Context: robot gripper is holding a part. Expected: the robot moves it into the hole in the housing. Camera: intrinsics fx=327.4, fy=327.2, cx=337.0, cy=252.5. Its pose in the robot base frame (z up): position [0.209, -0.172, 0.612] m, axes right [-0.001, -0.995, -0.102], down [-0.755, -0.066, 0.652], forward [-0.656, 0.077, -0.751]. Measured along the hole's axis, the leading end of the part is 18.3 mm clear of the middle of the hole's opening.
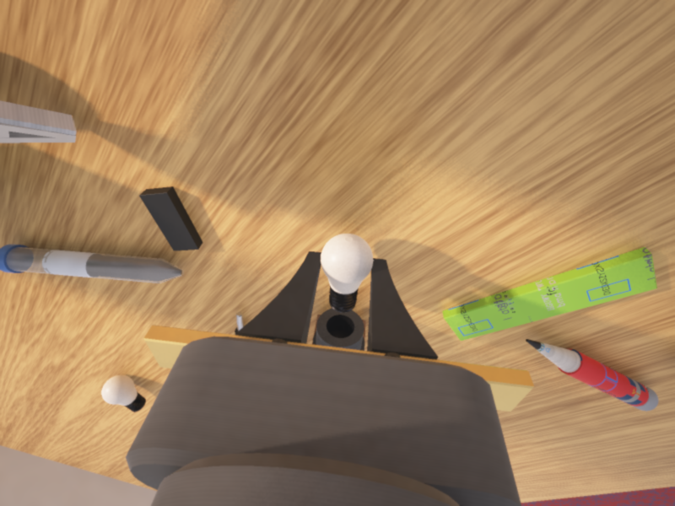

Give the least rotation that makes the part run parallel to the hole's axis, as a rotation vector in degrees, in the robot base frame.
[0, -1, 0]
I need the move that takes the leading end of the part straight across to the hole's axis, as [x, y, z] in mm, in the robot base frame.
[0.0, -0.3, 1.0]
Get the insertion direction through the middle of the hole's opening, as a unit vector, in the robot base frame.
[-1.00, 0.06, 0.00]
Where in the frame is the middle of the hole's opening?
[340, 326]
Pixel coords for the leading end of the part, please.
[342, 302]
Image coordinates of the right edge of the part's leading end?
[355, 303]
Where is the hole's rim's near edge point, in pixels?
[339, 338]
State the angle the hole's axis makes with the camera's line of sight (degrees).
36°
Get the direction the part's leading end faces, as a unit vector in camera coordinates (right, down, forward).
[-0.06, 0.76, 0.65]
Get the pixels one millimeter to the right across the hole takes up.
1.9
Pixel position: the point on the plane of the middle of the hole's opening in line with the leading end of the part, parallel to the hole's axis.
[340, 324]
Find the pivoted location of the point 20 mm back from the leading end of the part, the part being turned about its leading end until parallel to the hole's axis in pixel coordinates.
[345, 274]
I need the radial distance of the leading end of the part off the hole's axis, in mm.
1.0 mm
